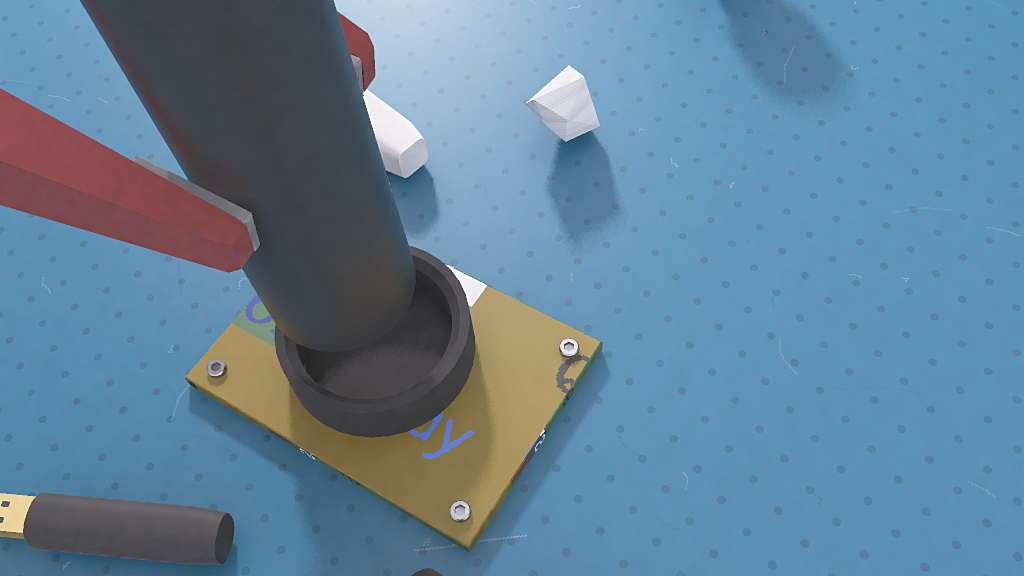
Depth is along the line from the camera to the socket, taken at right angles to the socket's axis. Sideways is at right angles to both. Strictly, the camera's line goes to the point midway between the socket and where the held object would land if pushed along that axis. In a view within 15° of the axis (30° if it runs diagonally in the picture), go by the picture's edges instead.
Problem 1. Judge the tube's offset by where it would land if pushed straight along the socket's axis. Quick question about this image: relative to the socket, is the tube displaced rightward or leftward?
It's displaced leftward.

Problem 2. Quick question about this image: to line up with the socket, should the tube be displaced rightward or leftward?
It should be displaced rightward.

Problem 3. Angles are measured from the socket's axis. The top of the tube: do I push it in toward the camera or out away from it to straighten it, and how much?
Out away from the camera, 4 degrees

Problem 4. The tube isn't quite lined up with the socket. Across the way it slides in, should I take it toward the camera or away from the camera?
toward
